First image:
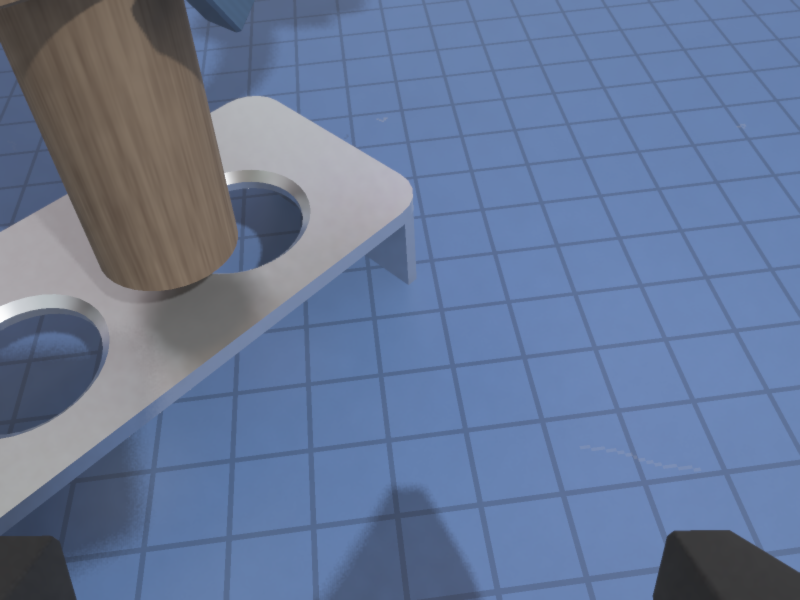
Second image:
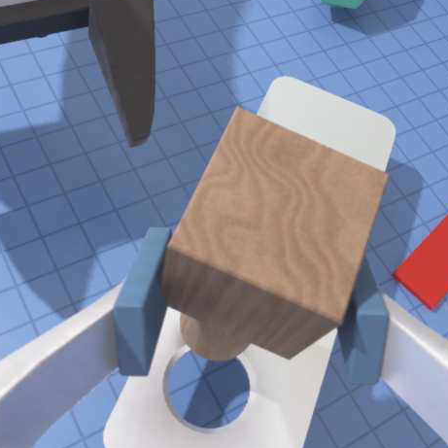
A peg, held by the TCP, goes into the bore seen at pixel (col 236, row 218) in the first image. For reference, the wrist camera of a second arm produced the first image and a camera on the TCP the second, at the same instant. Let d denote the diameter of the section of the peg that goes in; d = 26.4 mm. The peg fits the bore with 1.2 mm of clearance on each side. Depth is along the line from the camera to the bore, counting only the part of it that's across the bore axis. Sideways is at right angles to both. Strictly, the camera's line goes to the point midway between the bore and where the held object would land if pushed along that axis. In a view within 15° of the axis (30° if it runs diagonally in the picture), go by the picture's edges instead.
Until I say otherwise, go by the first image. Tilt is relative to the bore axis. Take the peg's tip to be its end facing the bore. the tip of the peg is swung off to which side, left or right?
left

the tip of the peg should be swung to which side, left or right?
right

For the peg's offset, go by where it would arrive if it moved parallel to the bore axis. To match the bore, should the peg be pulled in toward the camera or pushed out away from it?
Pushed out

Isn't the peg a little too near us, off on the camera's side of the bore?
Yes

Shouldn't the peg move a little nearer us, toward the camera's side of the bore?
No

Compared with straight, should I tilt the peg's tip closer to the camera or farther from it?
Farther from the camera.

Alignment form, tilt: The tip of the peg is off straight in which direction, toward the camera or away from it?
The tip is off straight by 4° toward the camera.

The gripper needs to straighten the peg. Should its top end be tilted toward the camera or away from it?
toward

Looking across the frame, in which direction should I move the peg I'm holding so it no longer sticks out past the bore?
To the right.
